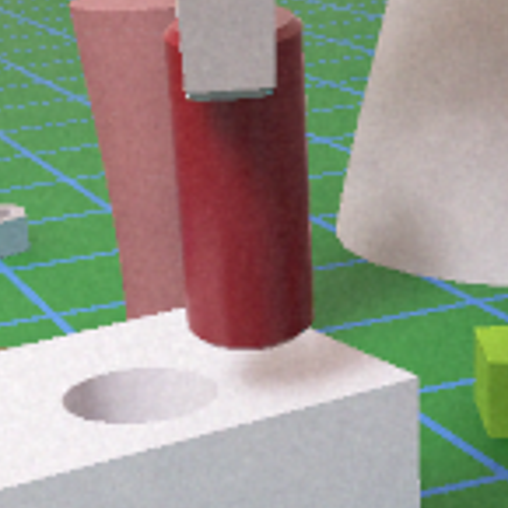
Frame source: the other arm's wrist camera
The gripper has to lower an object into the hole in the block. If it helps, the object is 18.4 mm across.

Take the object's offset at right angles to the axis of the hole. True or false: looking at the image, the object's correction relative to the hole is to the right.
False

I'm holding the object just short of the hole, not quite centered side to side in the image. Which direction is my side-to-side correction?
Leftward.

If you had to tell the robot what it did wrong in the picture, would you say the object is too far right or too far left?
I'd say it's too far right.

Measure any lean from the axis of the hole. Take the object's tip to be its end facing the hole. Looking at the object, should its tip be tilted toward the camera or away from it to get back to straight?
toward
